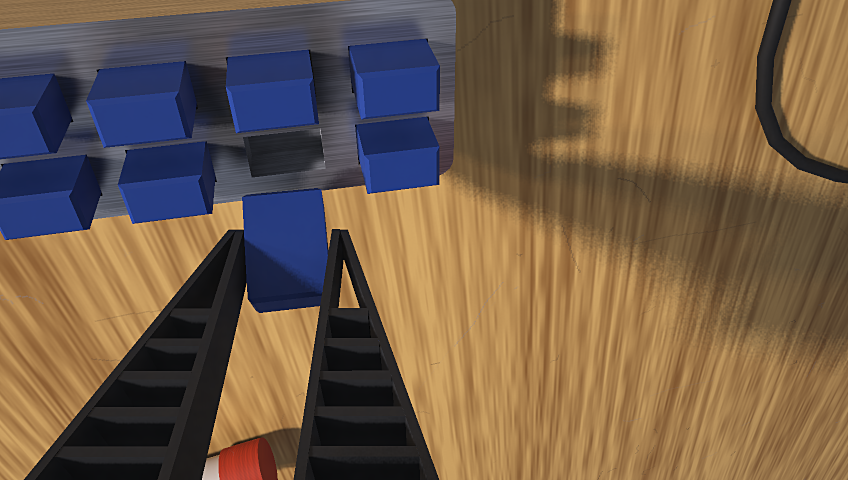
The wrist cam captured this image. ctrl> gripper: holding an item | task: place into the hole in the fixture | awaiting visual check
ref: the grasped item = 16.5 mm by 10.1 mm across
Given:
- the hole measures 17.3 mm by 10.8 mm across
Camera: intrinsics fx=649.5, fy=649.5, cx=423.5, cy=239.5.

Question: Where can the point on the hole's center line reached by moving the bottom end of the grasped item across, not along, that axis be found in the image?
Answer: (287, 183)
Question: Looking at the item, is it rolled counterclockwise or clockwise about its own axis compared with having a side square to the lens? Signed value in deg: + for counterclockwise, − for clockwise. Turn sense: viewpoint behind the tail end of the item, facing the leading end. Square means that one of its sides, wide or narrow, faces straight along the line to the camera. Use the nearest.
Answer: 5.0
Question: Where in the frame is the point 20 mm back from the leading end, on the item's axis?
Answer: (291, 286)
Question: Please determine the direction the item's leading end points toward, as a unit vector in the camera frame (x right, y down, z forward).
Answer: [-0.14, -0.94, 0.32]
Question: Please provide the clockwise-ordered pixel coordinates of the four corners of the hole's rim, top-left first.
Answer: (242, 137), (320, 128), (325, 168), (251, 177)
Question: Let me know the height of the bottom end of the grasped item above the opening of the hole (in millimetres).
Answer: 12.5 mm
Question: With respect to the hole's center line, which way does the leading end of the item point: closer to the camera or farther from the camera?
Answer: Closer
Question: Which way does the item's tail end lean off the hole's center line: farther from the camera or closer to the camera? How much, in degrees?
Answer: Farther, 31.8 deg
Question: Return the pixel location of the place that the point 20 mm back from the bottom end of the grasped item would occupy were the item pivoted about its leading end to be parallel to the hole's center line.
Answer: (288, 257)
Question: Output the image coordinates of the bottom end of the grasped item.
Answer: (284, 198)
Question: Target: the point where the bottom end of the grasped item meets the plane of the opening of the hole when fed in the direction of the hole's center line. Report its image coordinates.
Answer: (282, 168)
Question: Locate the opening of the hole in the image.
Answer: (285, 153)
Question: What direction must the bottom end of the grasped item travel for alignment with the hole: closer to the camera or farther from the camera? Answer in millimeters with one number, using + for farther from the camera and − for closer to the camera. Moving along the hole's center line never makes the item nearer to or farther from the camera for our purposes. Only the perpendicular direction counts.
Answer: -4.0
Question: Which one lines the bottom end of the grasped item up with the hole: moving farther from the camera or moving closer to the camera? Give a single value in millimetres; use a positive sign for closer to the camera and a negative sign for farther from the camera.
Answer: 4.0
